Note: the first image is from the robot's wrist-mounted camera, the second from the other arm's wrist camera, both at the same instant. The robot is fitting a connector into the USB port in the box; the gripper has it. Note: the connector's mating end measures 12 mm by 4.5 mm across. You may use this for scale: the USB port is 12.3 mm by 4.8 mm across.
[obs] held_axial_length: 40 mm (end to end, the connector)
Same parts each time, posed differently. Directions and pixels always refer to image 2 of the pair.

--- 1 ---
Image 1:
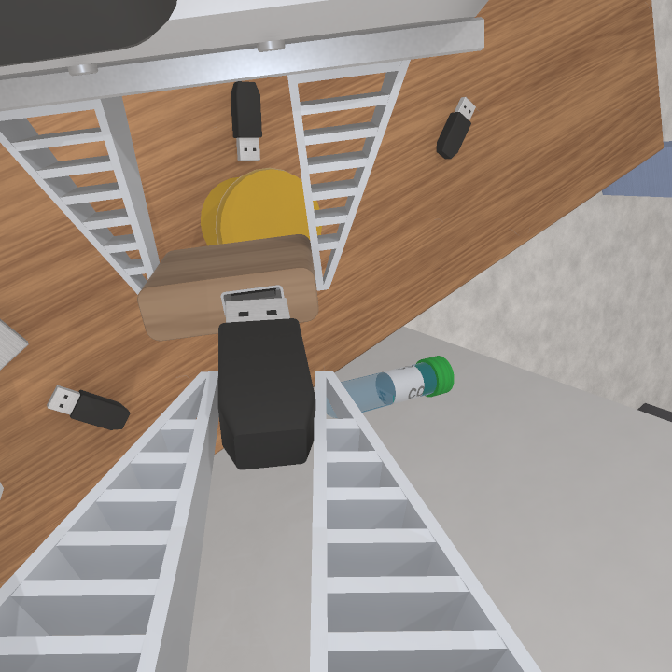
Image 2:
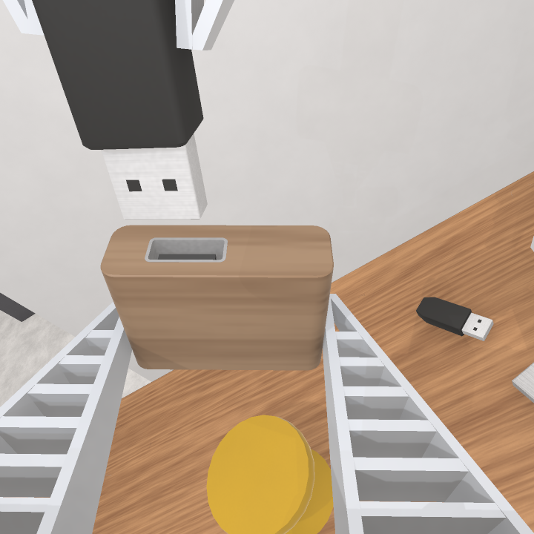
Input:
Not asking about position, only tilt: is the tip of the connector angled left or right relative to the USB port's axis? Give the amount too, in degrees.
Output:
Right, 2°
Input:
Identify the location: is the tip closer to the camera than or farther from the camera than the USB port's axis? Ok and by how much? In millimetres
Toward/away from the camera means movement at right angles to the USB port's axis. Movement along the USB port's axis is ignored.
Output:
Closer, 1.4 mm
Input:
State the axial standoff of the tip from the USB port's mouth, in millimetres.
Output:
9.5 mm

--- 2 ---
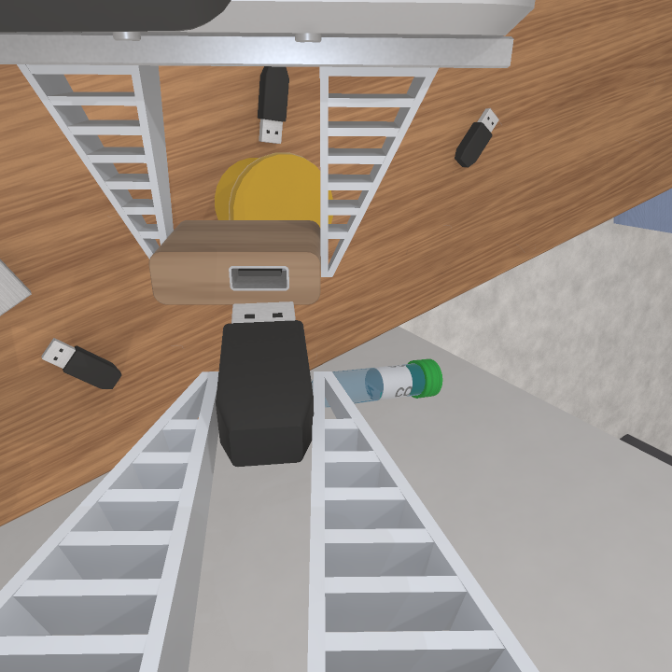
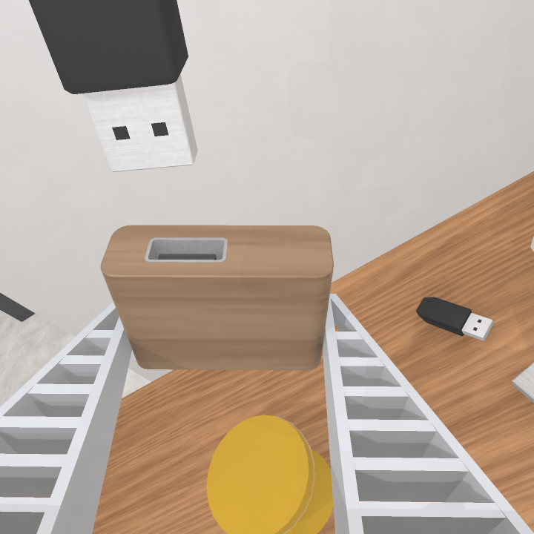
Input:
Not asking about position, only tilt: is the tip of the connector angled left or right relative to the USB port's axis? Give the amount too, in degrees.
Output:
Right, 4°
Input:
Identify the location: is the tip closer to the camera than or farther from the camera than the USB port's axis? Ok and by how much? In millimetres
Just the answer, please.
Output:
Farther, 1.8 mm
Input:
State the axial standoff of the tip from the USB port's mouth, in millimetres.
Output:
16.4 mm

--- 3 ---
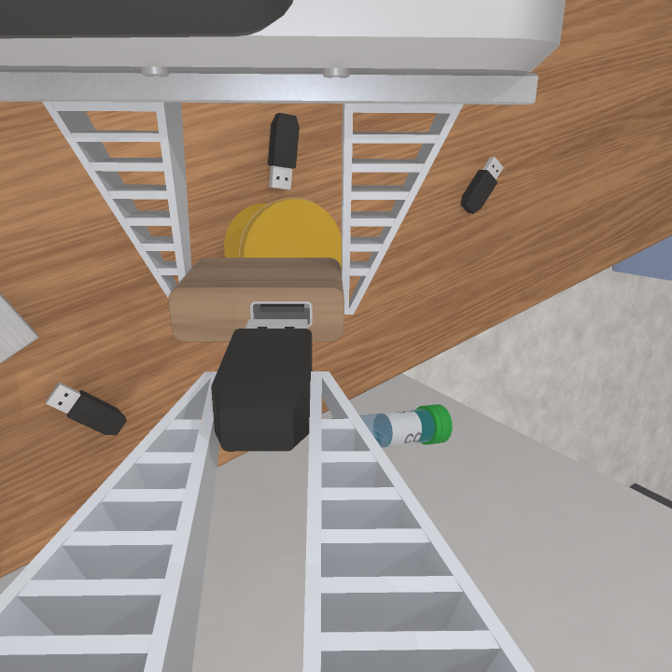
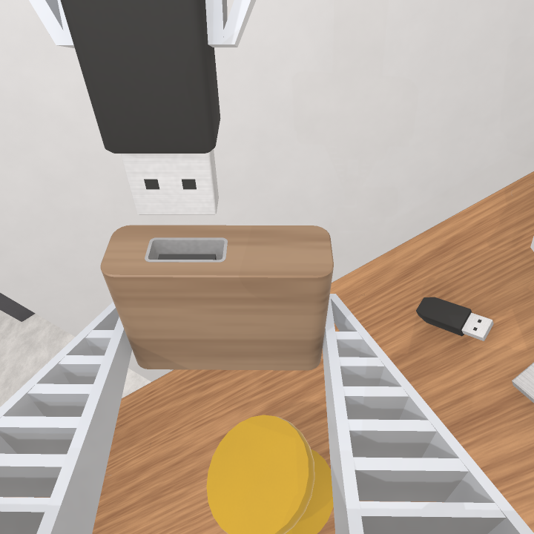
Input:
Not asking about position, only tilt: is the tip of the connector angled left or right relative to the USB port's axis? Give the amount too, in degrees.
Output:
0°
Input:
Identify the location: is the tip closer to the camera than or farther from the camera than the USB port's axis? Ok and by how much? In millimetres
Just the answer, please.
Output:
0.0 mm
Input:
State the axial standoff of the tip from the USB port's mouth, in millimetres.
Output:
9.2 mm

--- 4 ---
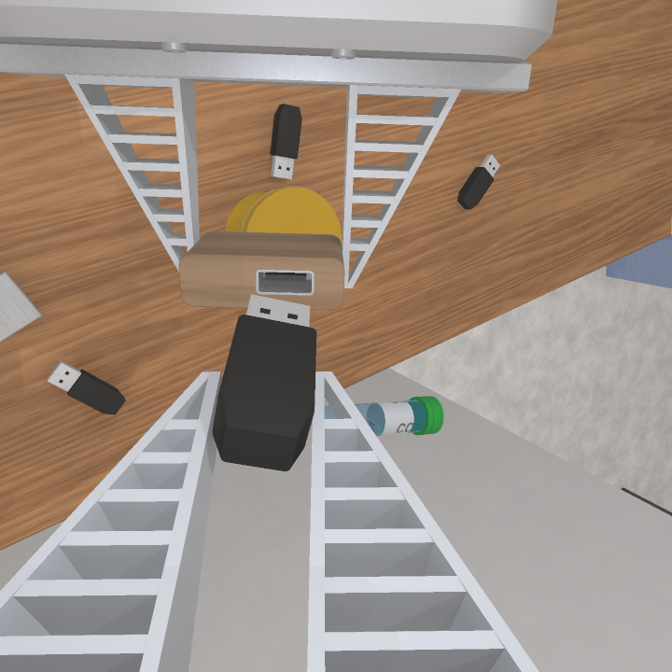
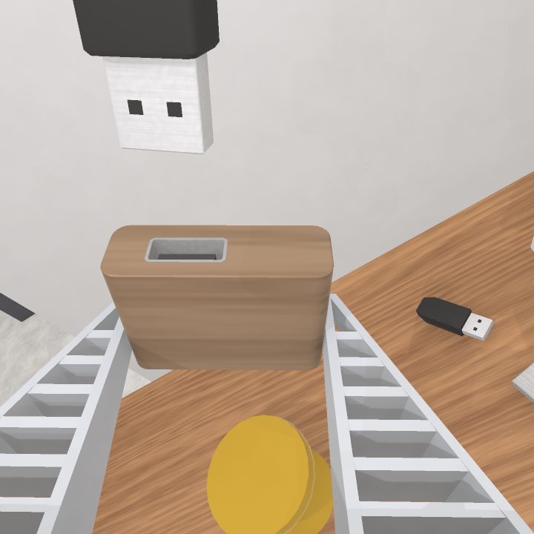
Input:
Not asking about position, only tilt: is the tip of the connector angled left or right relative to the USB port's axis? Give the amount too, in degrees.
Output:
Left, 3°
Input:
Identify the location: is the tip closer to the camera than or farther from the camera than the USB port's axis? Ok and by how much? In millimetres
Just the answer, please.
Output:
0.0 mm
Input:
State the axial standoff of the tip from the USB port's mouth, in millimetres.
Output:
19.6 mm

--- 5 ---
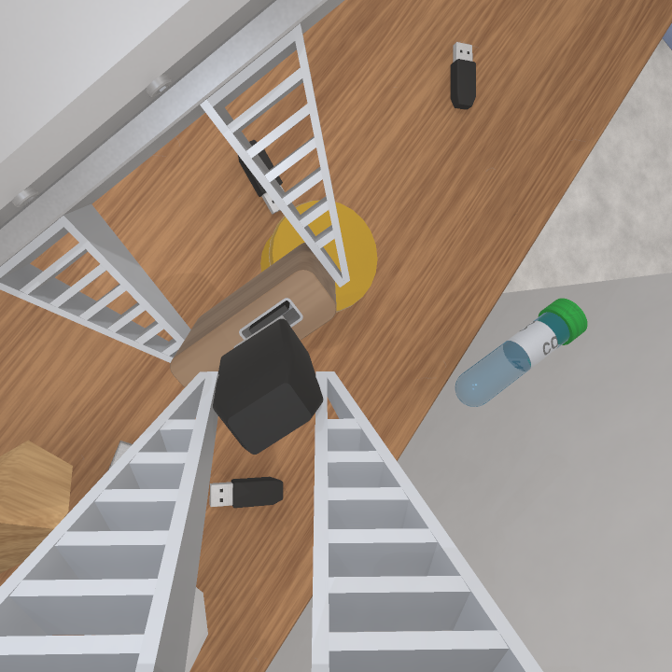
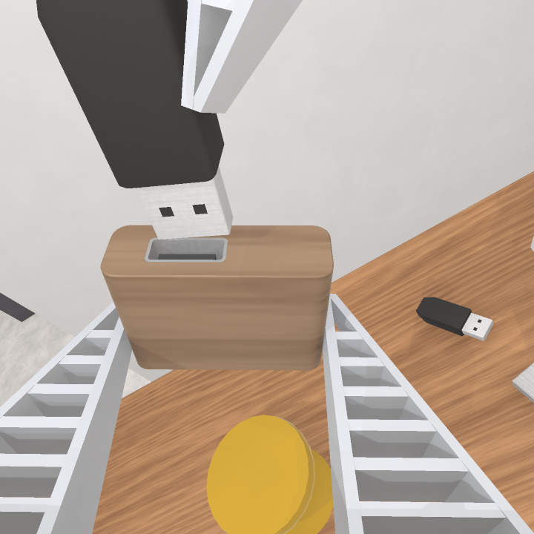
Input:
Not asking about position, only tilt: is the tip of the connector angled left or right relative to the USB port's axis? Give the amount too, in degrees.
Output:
Right, 9°
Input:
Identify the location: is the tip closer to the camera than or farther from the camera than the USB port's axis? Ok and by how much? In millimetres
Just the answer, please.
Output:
Farther, 0.3 mm
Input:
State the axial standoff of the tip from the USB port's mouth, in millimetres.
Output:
3.9 mm
